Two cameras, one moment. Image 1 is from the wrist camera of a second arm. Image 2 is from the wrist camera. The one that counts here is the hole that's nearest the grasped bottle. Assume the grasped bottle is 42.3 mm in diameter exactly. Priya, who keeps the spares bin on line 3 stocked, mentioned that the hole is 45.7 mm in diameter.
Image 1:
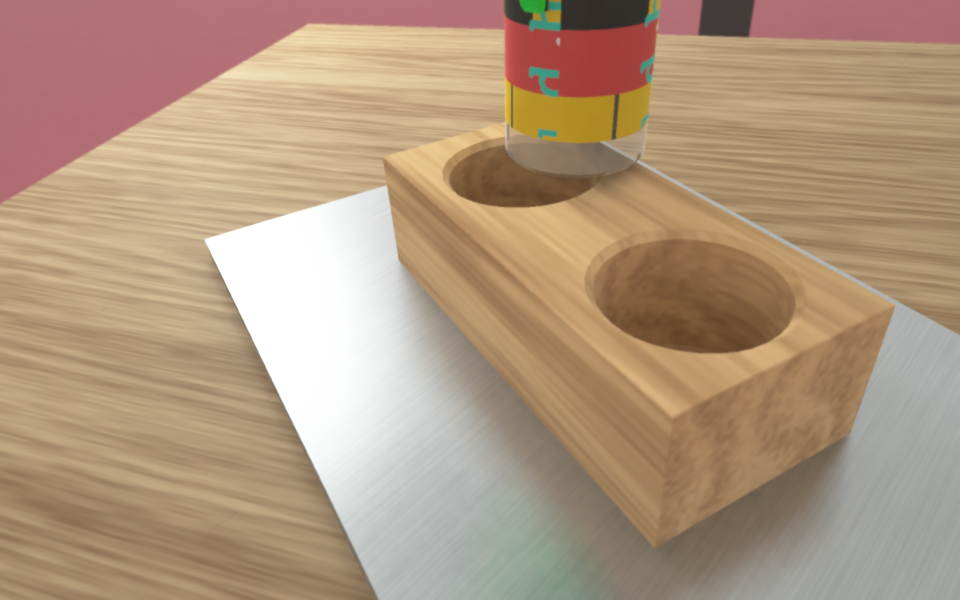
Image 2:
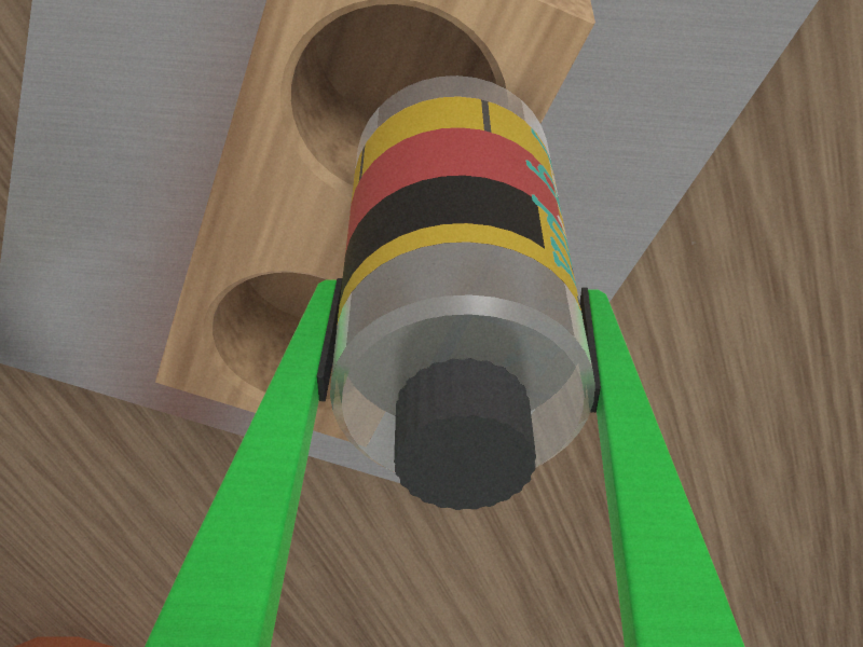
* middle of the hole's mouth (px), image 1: [522, 168]
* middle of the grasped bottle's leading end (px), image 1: [574, 152]
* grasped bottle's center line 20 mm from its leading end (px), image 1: [577, 88]
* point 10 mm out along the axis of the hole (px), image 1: [521, 137]
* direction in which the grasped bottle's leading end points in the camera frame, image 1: [0.03, 0.83, 0.56]
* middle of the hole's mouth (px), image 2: [394, 111]
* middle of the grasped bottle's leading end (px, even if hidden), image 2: [452, 161]
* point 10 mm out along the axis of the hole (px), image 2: [390, 133]
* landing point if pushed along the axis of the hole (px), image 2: [452, 155]
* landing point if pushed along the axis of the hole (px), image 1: [574, 159]
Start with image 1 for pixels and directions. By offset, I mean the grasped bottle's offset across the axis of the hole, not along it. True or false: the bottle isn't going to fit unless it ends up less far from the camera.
True
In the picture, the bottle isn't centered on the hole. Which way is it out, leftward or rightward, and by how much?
Rightward, 16.0 mm
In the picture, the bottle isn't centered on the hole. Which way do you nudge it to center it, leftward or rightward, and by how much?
Leftward, 16.0 mm
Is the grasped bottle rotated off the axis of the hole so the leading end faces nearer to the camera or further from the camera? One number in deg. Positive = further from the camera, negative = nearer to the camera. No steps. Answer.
-2
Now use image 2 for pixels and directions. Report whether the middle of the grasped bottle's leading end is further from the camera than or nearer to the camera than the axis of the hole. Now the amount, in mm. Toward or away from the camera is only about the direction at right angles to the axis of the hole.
9.0 mm further
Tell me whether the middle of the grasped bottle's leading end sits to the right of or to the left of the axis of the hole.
right
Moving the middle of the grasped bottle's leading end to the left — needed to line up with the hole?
yes
